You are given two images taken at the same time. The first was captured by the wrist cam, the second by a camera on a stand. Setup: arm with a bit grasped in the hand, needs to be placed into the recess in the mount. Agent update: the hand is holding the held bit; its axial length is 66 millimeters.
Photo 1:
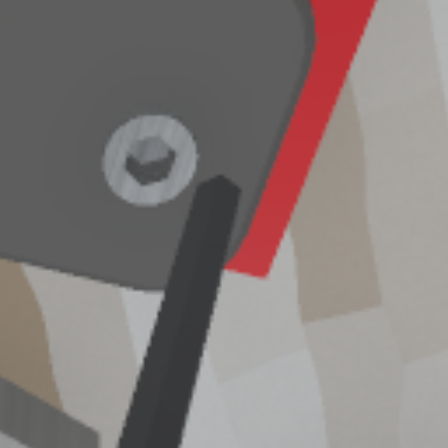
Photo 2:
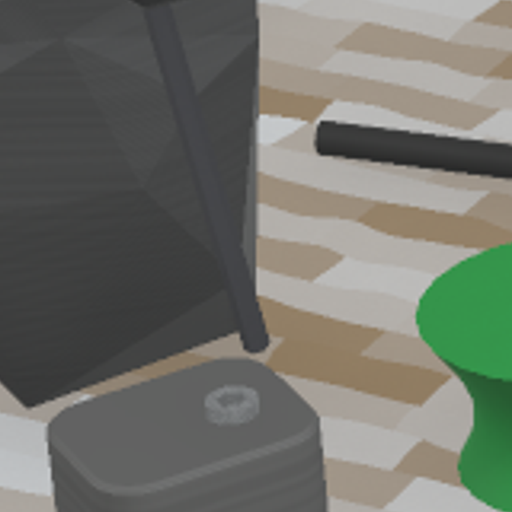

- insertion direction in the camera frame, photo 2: [0.02, 0.90, 0.44]
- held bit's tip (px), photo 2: (257, 347)
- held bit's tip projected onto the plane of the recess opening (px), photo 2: (261, 386)

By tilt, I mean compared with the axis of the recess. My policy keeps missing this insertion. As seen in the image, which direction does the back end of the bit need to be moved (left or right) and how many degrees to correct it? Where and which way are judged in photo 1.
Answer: Right, 8 degrees
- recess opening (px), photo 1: (149, 160)

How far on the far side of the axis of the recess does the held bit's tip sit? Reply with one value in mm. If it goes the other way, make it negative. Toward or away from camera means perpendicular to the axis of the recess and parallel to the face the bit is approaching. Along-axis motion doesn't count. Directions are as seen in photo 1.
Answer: 1.2

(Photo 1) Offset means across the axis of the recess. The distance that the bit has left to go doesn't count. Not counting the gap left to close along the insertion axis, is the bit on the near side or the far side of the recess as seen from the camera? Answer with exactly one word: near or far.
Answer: far

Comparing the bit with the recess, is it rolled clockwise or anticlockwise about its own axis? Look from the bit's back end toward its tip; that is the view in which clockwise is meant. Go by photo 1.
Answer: anticlockwise

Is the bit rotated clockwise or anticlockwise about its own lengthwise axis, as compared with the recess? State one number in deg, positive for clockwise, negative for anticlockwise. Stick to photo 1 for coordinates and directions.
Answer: -11
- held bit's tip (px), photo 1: (217, 197)
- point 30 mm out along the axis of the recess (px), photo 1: (163, 358)

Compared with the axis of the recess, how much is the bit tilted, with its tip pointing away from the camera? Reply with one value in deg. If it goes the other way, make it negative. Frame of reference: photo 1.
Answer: 5
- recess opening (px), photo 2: (231, 399)
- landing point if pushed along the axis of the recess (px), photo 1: (213, 165)

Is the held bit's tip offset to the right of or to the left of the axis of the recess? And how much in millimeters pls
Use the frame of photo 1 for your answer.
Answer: 4.3 mm right

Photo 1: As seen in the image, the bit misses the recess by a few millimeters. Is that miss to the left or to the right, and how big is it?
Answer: To the right, 4.3 mm
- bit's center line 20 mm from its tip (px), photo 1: (186, 312)
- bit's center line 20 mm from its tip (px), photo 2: (218, 216)
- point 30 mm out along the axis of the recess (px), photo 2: (209, 190)

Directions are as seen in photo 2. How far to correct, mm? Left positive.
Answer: 3.9 mm

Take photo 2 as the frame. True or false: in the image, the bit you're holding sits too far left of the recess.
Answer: False

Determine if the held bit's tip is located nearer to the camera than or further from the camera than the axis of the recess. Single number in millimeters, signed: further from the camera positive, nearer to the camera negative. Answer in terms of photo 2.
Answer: 2.3

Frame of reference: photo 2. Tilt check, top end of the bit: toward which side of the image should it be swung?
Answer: Right

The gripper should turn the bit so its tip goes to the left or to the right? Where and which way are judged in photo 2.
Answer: So the tip goes to the left.
